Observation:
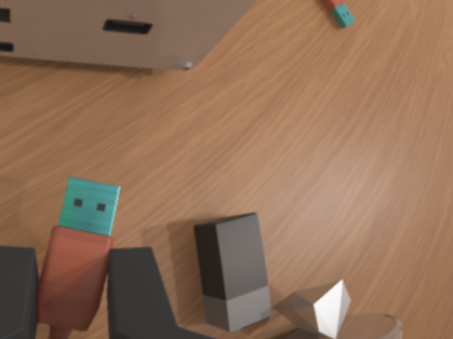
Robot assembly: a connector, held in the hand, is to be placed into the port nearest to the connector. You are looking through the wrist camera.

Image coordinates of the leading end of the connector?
(94, 182)

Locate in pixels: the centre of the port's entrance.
(127, 27)

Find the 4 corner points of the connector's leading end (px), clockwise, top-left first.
(69, 176), (120, 186), (118, 187), (69, 178)

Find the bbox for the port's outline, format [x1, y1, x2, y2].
[104, 20, 151, 33]

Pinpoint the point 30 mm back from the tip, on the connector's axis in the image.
(67, 303)

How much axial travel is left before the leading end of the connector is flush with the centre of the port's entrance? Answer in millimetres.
44 mm

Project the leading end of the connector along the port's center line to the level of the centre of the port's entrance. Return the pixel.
(94, 24)

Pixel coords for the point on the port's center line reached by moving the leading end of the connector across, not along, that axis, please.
(133, 182)

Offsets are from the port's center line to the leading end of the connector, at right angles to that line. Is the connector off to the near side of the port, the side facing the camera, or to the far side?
near

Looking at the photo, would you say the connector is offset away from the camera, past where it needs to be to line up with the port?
No

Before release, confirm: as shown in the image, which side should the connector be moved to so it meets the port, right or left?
Right

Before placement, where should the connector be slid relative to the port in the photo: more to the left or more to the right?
It should be slid more to the right.

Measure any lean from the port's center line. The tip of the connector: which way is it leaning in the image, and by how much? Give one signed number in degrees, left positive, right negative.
-11°

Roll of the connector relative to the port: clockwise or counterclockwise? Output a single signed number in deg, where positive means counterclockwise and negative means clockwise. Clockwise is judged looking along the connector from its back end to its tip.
10
